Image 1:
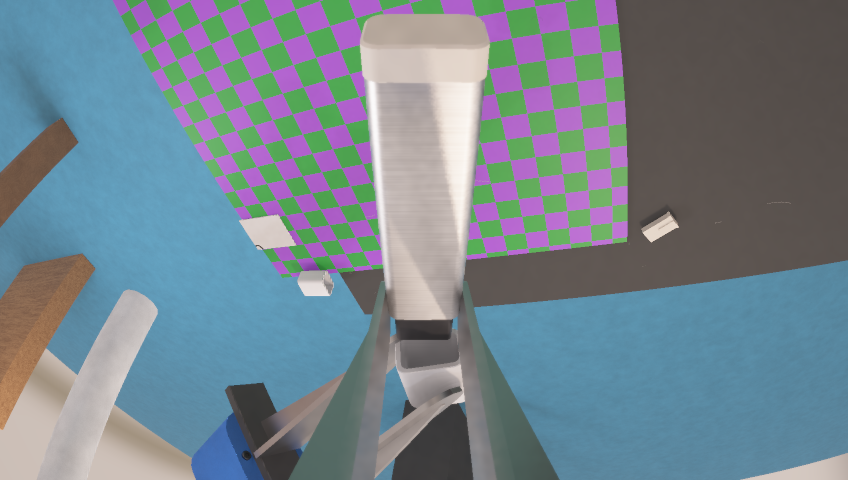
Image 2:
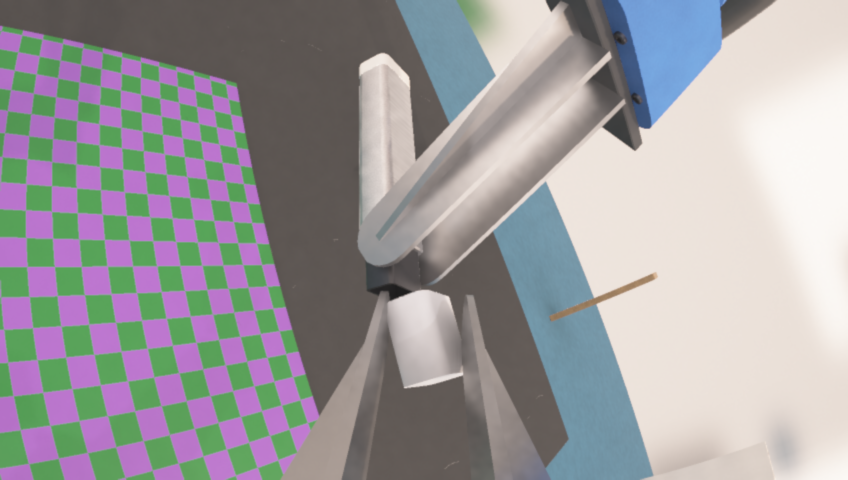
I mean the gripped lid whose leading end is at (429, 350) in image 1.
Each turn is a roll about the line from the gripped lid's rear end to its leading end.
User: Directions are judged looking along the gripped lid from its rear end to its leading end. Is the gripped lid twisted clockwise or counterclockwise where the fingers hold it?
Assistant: Counterclockwise
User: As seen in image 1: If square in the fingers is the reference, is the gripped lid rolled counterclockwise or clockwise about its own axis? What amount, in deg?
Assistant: 26 degrees clockwise
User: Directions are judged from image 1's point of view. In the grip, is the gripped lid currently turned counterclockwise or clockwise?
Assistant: Clockwise
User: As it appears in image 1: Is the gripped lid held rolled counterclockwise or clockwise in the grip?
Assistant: Clockwise
